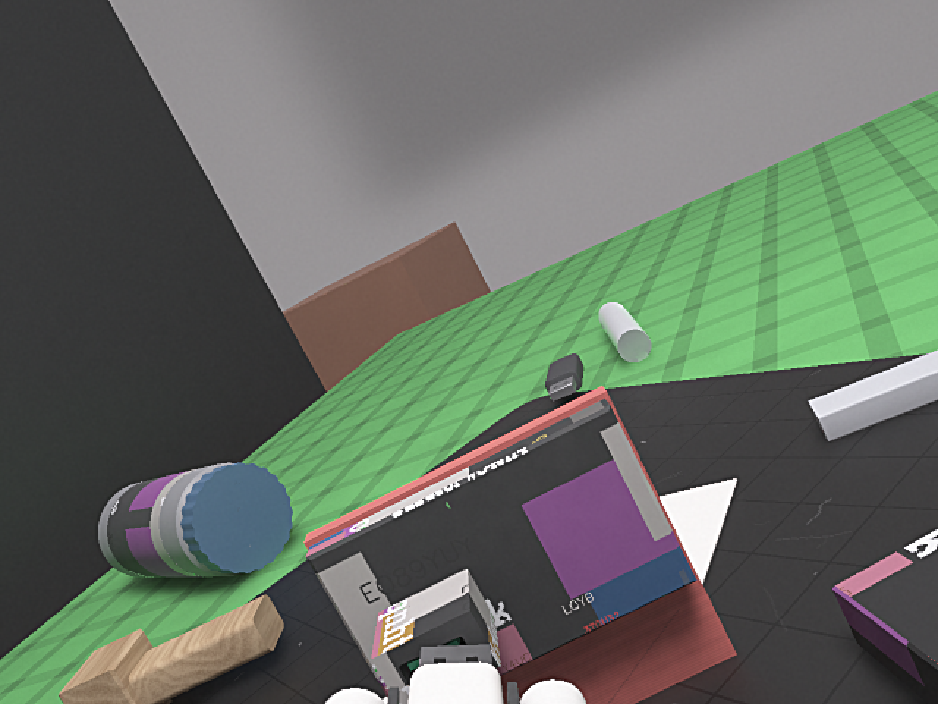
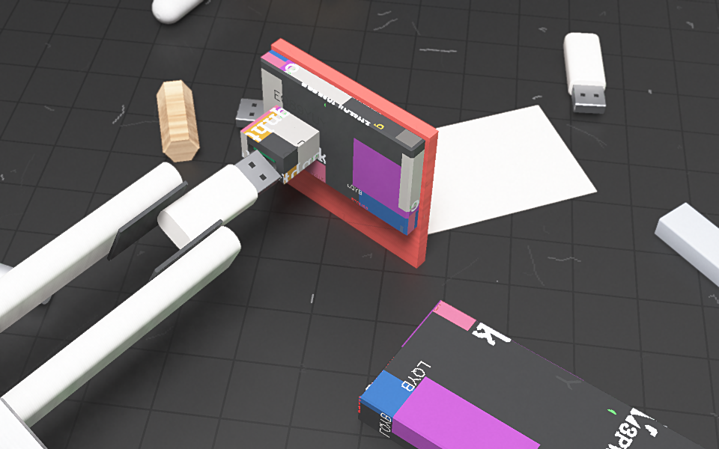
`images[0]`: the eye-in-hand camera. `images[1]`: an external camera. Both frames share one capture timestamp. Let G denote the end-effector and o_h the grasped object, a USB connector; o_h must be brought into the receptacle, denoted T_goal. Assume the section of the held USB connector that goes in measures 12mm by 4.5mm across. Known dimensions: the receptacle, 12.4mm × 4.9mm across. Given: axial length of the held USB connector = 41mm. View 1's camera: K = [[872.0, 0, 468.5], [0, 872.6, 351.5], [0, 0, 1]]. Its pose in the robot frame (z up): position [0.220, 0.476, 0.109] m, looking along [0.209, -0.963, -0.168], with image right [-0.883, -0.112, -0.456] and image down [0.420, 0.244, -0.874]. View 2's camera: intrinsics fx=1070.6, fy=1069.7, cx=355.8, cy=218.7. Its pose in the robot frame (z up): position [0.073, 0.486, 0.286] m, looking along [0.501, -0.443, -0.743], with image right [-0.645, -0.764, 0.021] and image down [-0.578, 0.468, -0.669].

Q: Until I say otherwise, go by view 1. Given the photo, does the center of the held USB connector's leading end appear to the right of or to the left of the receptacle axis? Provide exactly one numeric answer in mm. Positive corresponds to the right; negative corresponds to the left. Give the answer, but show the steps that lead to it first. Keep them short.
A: Tip at (456, 657), receptacle at (436, 662)
Gap along the axis ≈ 1.7 mm
Pushed straight in, it lands at (455, 652)
Its miss has a component of 19.8 px to the right
Scale that way ≈ 5.79 px/mm
Offset = 19.8 / 5.79 = 3.4 mm
Final answer: 3.4
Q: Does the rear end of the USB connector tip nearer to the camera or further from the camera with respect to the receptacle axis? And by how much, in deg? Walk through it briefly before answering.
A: Tip at (456, 657)
10 mm back along its center line: (456, 685)
If it were straight, that would be at (456, 690)
The difference has a component of 5.0 px nearer to the camera
At about 5.76 px/mm, that's 5.0 / 5.76 = 0.9 mm
Its rear end leans asin(0.9 / 10) = 5° that way, so its tip points further from the camera
Final answer: nearer, 5 degrees
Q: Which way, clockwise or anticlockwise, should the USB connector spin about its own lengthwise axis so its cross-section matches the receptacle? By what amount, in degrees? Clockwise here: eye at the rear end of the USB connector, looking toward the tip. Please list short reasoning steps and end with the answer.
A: Across its tip, its midline runs from (420, 659) to (491, 656)
Matched to the receptacle, that would run from (424, 673) to (487, 642)
So it's rolled about 25° clockwise
Final answer: anticlockwise, 25 degrees
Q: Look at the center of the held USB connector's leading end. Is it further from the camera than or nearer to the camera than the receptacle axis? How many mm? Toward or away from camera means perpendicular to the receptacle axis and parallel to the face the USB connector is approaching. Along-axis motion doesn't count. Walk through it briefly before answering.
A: View 1: tip at (456, 657), receptacle at (436, 662)
View 2: tip at (267, 165), receptacle at (262, 157)
Let g be the gap along the axis, d the offset away from view 1's camera, and s the offset to the right in view 1
s ≈ 3.4 mm
In view 1 it looks -0.8 mm out along the axis: 0.49 g + 0.87 d - 0.02 s = -0.8
In view 2 it looks 0.4 mm out along the axis: 0.87 g + 0.48 d - 0.08 s = 0.4
Solving: g = 1.8 mm, d = -1.9 mm
Final answer: nearer, 1.9 mm
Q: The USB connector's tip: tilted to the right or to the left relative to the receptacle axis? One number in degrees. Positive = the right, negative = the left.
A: 1
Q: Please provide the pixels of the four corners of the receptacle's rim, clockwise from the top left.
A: (397, 666), (461, 635), (474, 658), (411, 689)
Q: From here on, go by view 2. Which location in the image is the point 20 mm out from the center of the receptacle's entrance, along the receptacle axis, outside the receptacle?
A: (218, 190)
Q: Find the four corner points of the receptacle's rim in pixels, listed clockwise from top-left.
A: (248, 143), (275, 161), (276, 171), (249, 154)
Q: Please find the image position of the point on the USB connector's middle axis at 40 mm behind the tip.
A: (177, 229)
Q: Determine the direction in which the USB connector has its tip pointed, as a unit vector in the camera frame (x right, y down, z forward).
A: [0.63, -0.51, 0.59]
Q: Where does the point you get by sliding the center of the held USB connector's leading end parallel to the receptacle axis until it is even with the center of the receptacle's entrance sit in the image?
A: (270, 163)
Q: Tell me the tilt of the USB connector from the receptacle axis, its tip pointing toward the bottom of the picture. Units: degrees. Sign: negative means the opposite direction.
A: 2
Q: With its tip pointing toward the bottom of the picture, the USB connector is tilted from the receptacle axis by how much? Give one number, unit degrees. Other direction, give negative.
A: 2
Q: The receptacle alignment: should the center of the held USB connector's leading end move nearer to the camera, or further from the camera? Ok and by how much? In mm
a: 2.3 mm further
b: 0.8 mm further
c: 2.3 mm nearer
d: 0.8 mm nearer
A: a
